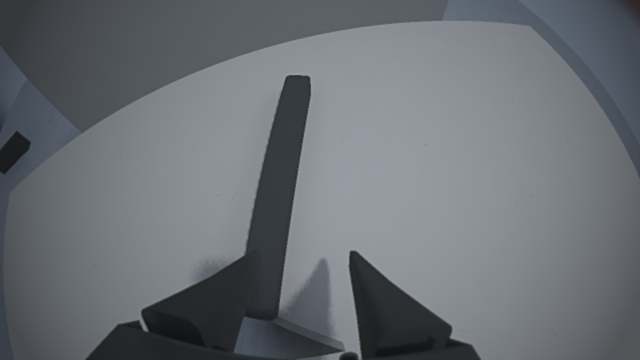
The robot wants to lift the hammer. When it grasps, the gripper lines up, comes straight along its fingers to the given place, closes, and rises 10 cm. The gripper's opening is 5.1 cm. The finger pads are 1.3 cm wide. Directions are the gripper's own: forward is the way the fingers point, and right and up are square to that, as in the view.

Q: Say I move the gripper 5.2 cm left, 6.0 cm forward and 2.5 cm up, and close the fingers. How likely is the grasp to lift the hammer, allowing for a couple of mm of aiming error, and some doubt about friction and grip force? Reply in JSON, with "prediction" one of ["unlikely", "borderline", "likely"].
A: {"prediction": "unlikely"}

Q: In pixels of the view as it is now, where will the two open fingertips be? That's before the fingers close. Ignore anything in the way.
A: (217, 191) and (276, 192)

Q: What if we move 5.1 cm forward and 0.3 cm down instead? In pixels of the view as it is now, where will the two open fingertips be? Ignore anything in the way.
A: (276, 229) and (342, 230)
